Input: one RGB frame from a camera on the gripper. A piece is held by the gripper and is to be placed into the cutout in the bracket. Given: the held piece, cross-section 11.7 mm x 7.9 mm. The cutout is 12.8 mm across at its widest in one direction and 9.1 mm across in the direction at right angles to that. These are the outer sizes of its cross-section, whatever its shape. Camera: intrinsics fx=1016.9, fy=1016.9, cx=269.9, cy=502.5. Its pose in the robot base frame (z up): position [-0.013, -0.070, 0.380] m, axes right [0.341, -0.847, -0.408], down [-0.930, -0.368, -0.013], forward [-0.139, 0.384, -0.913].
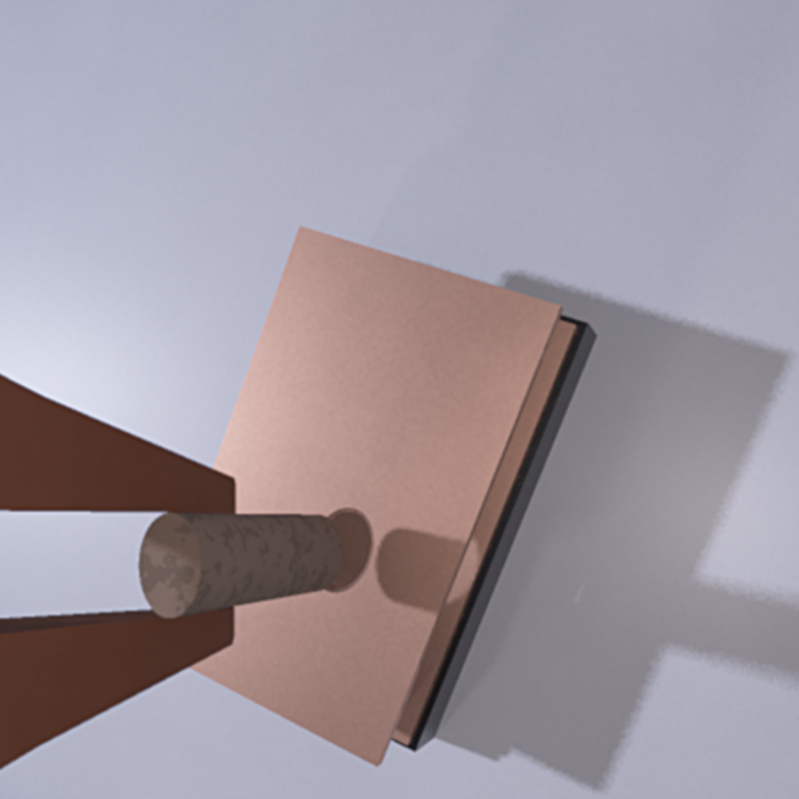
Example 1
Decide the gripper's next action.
Twist the piece 21° clockwise, as seen from its back end. Then push it straight in.
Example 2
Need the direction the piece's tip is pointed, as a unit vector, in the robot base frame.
[0.00, 0.00, -1.00]
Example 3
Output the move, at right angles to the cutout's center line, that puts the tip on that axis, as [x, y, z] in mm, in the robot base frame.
[0.1, -0.1, 0.0]
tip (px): (317, 552)
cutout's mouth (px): (341, 550)
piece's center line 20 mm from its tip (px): (262, 557)
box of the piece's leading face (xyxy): [293, 514, 341, 590]
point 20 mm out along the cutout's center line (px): (292, 554)
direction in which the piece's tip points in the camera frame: [0.41, 0.01, 0.91]
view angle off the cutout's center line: 20°
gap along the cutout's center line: 0.010 m
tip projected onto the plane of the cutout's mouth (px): (340, 550)
